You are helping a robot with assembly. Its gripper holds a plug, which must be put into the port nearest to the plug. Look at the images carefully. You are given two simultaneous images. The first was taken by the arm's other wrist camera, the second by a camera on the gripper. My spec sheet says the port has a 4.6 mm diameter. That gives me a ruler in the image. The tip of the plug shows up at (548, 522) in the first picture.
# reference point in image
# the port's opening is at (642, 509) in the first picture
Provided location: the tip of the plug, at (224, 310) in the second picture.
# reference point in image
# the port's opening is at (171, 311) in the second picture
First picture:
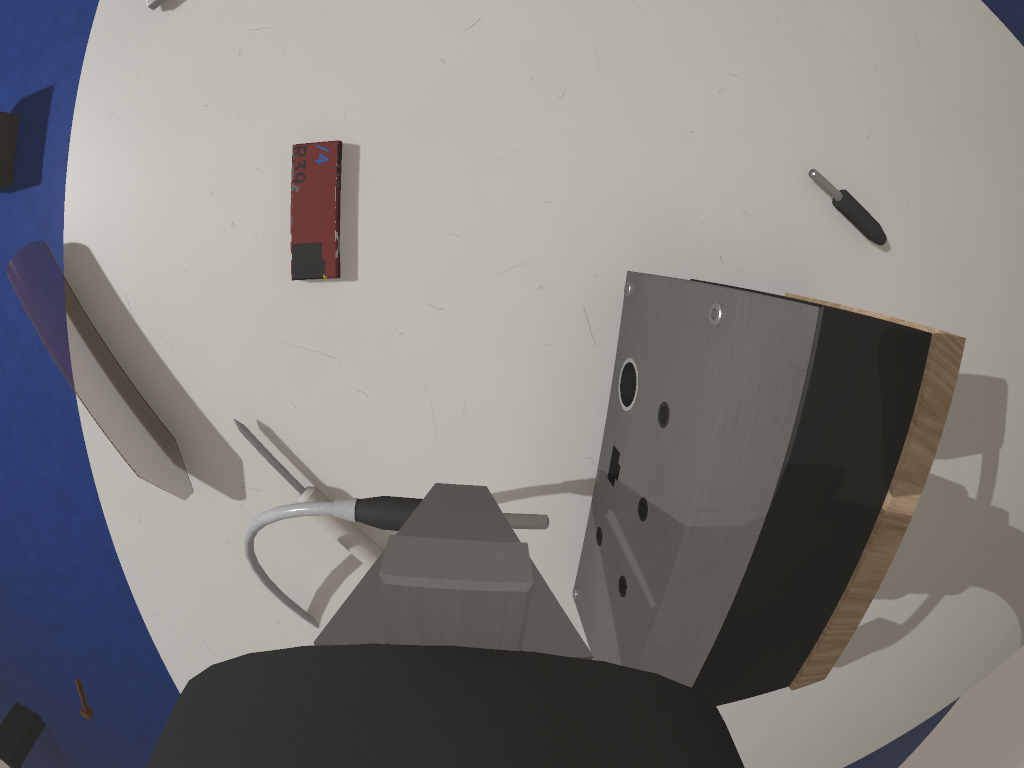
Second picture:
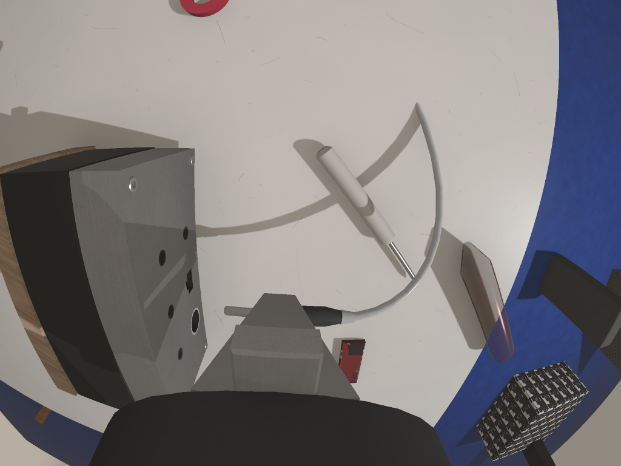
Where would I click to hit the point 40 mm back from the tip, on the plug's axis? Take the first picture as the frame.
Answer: (392, 513)
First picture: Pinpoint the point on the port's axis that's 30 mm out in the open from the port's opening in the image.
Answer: (532, 509)
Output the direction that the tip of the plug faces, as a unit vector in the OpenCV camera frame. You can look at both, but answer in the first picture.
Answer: [0.99, 0.07, 0.09]
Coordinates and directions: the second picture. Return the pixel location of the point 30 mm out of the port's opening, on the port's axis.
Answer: (235, 320)
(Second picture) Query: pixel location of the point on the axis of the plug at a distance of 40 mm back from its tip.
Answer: (319, 316)
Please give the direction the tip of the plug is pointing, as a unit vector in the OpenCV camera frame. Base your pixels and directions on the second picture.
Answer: [-0.99, -0.07, -0.09]
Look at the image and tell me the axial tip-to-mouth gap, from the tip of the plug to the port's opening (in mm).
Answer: 25 mm
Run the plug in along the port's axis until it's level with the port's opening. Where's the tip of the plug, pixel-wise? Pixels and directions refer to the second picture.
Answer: (170, 302)
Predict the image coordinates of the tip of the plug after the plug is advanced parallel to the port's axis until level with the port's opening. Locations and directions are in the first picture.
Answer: (638, 521)
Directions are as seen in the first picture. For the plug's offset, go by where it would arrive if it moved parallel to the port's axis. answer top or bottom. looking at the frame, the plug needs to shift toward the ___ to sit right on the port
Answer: top
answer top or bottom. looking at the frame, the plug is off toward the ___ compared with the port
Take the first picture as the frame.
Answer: bottom
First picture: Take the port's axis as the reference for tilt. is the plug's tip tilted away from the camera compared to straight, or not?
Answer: no
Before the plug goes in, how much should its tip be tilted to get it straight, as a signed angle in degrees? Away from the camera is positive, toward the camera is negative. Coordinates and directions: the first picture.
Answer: +2°
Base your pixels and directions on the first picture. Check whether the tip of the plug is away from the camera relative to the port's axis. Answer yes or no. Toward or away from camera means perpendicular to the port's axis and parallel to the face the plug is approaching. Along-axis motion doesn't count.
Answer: yes
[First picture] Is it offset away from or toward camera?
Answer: Away
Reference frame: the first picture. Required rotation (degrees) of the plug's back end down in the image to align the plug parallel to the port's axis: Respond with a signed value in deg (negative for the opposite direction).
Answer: 1
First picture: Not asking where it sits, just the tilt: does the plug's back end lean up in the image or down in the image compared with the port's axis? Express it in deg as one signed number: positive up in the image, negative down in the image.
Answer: 1
